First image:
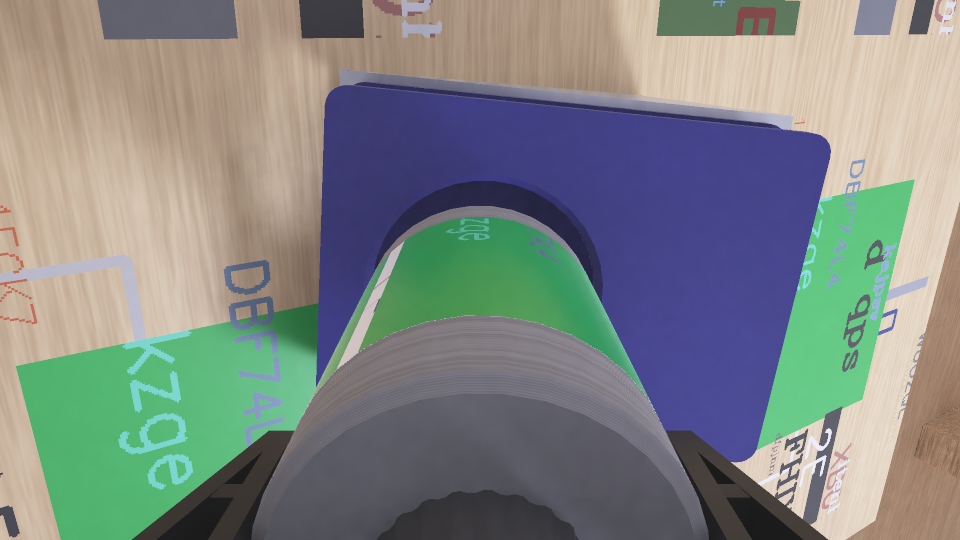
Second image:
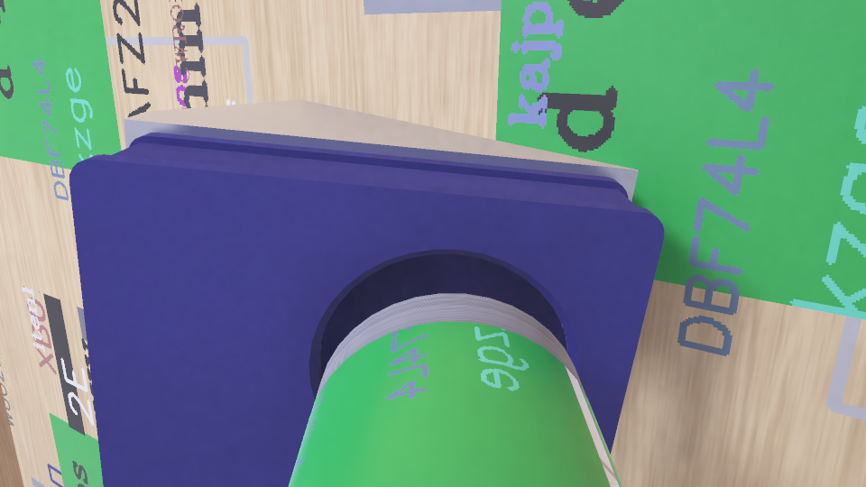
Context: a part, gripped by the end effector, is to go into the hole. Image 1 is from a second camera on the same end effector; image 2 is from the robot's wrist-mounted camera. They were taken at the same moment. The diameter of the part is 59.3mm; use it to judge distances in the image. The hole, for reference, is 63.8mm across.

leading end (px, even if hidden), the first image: (479, 314)
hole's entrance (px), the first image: (483, 293)
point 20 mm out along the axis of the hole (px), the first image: (483, 319)
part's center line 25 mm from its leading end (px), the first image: (479, 353)
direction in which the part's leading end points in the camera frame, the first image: [0.00, -0.30, 0.96]
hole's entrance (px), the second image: (444, 374)
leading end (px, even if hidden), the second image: (449, 407)
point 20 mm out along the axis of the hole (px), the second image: (445, 425)
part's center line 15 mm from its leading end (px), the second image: (451, 451)
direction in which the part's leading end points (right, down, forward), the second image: [0.00, -0.35, 0.94]
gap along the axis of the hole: 14.6 mm
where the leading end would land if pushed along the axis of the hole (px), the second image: (448, 372)
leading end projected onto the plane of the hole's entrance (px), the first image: (479, 296)
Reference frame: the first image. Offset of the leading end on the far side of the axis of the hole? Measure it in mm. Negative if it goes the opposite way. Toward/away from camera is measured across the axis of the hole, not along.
0.8
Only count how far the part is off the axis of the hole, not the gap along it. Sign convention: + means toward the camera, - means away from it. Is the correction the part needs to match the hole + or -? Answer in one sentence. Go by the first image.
The correction is +.
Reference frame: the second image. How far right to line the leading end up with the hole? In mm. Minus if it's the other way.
-1.0
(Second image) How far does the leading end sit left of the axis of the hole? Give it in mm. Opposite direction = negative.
-1.0
